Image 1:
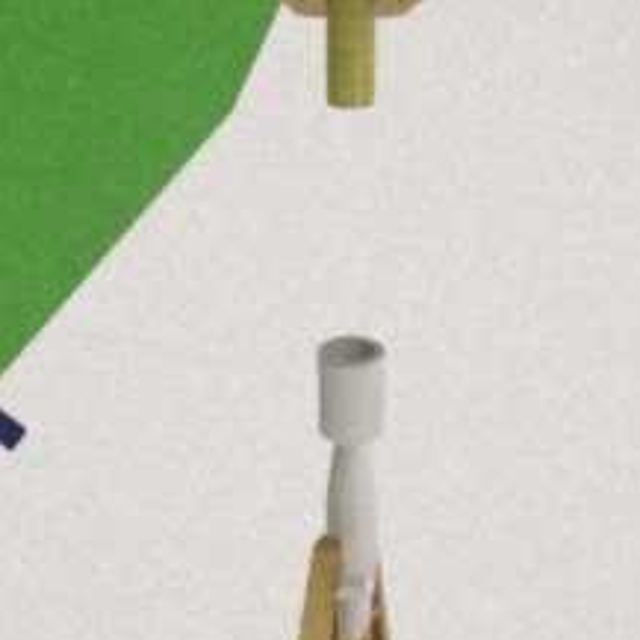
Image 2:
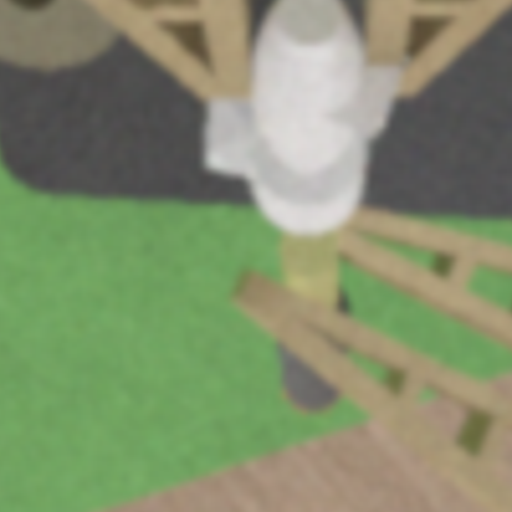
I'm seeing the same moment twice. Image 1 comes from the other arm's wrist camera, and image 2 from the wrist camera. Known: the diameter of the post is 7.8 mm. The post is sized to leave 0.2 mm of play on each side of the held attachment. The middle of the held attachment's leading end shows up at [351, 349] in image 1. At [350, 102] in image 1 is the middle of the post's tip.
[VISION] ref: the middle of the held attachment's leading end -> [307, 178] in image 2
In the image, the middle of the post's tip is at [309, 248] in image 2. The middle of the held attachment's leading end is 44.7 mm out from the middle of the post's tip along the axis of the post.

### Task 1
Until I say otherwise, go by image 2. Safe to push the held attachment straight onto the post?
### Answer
Yes. It's lined up and straight, so slide it straight on.
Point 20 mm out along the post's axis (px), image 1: [350, 219]
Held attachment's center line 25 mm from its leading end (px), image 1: [351, 469]
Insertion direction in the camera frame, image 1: [0.00, -0.88, -0.47]
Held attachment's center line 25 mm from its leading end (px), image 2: [308, 127]
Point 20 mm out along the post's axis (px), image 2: [308, 219]
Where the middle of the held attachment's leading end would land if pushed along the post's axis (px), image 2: [309, 249]
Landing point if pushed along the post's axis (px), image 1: [351, 102]
